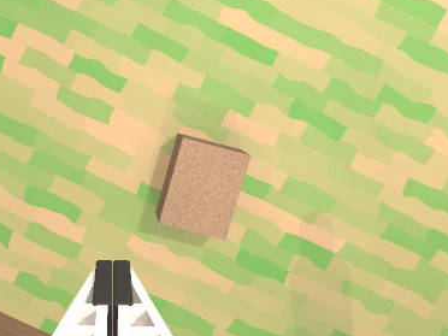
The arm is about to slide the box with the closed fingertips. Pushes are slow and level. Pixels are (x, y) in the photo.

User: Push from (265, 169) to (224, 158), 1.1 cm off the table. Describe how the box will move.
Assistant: It slides, and turns counterclockwise by about 25° (seen from above).

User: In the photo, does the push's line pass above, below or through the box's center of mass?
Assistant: Above it

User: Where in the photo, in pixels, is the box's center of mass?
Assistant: (201, 185)
